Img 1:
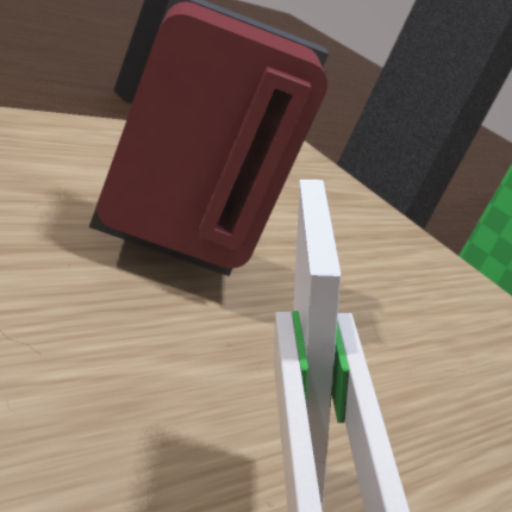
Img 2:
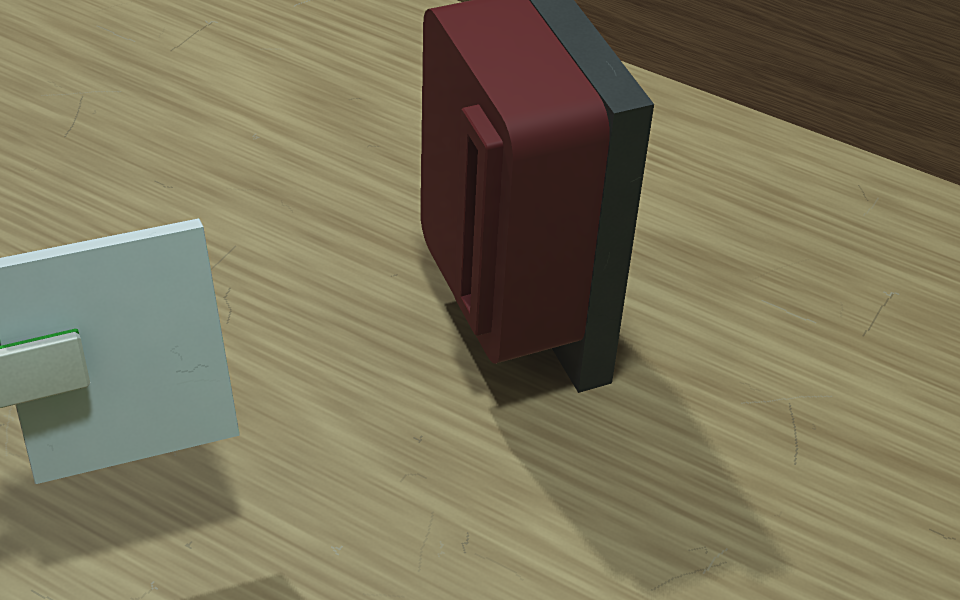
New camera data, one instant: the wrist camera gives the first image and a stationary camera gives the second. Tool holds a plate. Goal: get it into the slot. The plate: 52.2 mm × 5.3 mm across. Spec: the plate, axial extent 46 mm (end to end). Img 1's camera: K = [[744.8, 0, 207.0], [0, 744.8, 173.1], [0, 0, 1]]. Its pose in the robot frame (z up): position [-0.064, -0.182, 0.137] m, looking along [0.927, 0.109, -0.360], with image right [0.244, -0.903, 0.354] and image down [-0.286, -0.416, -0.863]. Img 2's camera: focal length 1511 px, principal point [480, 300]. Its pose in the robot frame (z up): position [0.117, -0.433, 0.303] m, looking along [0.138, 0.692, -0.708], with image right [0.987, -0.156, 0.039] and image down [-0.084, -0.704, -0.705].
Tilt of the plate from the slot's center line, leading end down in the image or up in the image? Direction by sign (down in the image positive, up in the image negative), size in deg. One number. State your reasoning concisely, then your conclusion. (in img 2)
Leading end at [220, 329]
20 mm back along its center line: [130, 349]
If it were straight, that would be at [131, 352]
The difference has a component of 2.9 px up in the image
At about 4.54 px/mm, that's 2.9 / 4.54 = 0.6 mm
Its back end leans asin(0.6 / 20) = 2° that way, so its leading end points down in the image
So: 2
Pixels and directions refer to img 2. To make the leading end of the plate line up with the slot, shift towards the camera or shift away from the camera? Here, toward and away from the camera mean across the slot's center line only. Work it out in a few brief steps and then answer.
Img 2: leading end at [220, 329], slot at [468, 227]
Img 1: leading end at [305, 277], slot at [252, 164]
Let g be the gap along the axis, d the offset away from img 2's camera, and s the offset downward in img 2
s ≈ 9.1 mm
In img 2 it looks 59.5 mm out along the axis: 0.96 g + 0.3 d = 59.5
In img 1 it looks 11.4 mm across the axis (right is positive): -0.94 d + 0.35 s = 11.4
Solving: g = 64.7 mm, d = -8.7 mm
So: away
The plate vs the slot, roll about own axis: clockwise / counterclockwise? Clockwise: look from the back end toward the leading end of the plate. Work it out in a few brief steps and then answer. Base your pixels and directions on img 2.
Across its leading end, its midline runs from [201, 222] to [237, 430]
Matched to the slot, that would run from [210, 244] to [229, 406]
So it's rolled about 21° counterclockwise
So: counterclockwise
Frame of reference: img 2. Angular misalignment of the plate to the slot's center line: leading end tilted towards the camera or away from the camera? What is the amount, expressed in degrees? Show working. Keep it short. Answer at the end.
If it were straight, the plate would be seen about 83° from end-on
It's seen about 85° from end-on
Its back end leans 85 - 83 = 2° away from the camera, so its leading end points towards the camera
So: towards, 2 degrees
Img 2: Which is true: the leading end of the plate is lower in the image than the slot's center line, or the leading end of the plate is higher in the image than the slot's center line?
lower
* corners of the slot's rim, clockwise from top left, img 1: [275, 88], [292, 95], [231, 235], [214, 229]
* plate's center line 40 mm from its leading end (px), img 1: [315, 376]
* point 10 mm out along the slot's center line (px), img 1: [253, 176]
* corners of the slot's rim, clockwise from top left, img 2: [467, 134], [477, 150], [469, 312], [460, 296]
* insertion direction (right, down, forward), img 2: [0.93, -0.24, 0.29]
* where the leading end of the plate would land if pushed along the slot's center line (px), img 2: [488, 261]
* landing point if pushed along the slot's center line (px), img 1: [288, 178]
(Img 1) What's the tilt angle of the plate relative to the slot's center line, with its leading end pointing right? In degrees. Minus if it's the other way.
2
